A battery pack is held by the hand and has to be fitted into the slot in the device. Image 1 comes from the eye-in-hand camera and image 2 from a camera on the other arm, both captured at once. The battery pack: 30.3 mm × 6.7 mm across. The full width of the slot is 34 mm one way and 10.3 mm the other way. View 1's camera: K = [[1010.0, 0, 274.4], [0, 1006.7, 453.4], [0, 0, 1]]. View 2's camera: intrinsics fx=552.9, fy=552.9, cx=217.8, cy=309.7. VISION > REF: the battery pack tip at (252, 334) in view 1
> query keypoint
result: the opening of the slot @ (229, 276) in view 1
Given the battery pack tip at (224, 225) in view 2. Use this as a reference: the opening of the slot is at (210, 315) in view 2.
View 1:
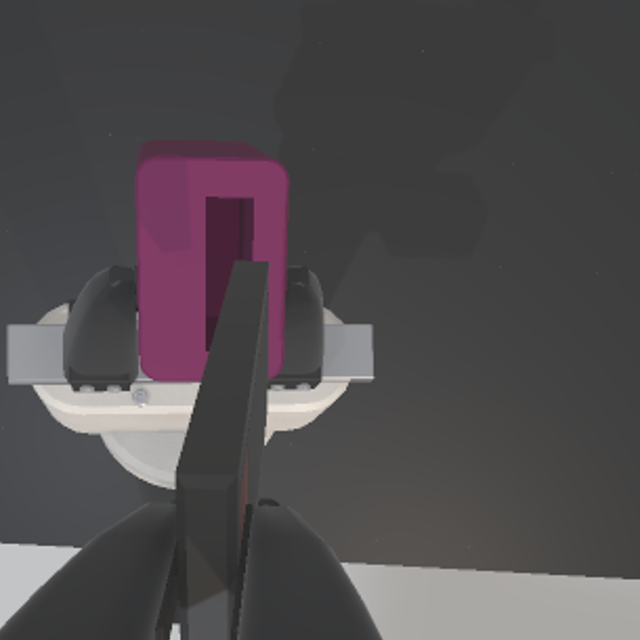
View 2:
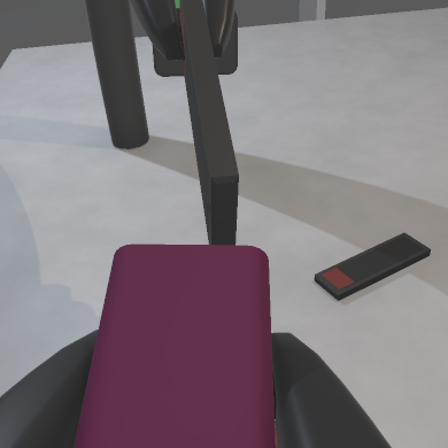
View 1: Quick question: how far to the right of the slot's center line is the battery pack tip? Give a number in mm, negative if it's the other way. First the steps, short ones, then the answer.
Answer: Tip at (252, 334), slot at (229, 276)
Gap along the axis ≈ 23.8 mm
Pushed straight in, it lands at (241, 309)
Its miss has a component of 11.5 px to the right
Scale that way ≈ 4.51 px/mm
Offset = 11.5 / 4.51 = 2.5 mm
Answer: 2.5

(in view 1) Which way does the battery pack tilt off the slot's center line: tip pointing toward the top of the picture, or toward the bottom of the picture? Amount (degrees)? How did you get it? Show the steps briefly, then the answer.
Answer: Tip at (252, 334)
50 mm back along its center line: (236, 430)
If it were straight, that would be at (284, 410)
The difference has a component of 19.6 px toward the bottom of the picture
At about 6.1 px/mm, that's 19.6 / 6.1 = 3.2 mm
Its tail end leans asin(3.2 / 50) = 4° that way, so its tip points toward the top of the picture
Answer: up, 4°

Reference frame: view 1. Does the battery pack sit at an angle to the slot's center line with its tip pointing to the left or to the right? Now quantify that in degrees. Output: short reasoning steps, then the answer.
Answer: Tip at (252, 334)
50 mm back along its center line: (236, 430)
If it were straight, that would be at (284, 410)
The difference has a component of 48.2 px to the left
At about 6.42 px/mm, that's 48.2 / 6.42 = 7.5 mm
Its tail end leans asin(7.5 / 50) = 9° that way, so its tip points to the right
Answer: right, 9°

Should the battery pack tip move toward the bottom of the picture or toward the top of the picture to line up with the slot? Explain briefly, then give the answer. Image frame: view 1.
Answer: Tip at (252, 334), slot at (229, 276)
Gap along the axis ≈ 23.8 mm
Pushed straight in, it lands at (241, 309)
Its miss has a component of 33.2 px toward the bottom of the picture
Scale that way ≈ 4.48 px/mm
Offset = 33.2 / 4.48 = 7.4 mm
Answer: up

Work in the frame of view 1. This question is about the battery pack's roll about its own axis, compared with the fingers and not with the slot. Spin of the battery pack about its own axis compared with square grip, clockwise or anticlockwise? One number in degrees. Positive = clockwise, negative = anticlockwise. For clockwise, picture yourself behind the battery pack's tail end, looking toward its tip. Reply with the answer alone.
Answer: 0

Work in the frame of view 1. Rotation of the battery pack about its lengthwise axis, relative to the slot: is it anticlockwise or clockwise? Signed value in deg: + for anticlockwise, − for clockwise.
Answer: 1

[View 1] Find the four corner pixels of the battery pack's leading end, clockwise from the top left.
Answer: (240, 265), (263, 265), (262, 399), (241, 399)

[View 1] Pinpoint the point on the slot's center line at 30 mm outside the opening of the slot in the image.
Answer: (241, 304)

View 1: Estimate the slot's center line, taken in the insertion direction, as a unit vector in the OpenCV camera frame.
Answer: [-0.12, -0.35, 0.93]

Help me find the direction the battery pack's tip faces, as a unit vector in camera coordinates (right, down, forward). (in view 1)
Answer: [0.03, -0.41, 0.91]

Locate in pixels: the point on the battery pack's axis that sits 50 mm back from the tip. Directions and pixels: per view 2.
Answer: (204, 107)

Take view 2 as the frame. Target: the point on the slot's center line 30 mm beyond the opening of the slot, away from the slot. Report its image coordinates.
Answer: (215, 229)

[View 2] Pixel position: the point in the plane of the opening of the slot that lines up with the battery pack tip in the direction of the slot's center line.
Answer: (222, 295)

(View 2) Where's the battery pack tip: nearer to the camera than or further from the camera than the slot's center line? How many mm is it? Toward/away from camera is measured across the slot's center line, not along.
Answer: nearer, 7.5 mm
